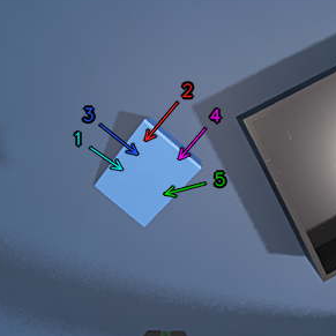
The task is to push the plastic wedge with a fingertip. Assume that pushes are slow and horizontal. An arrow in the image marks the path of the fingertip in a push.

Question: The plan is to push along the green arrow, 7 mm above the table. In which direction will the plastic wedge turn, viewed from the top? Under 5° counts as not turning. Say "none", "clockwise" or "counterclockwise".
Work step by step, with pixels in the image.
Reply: The push goes from (204, 183) to (165, 193).
In the image, it goes mostly left.
The center of mass is at (153, 165).
The push's line passes below the center of mass.
Pushing left, below the center of mass, turns it clockwise.
Answer: clockwise
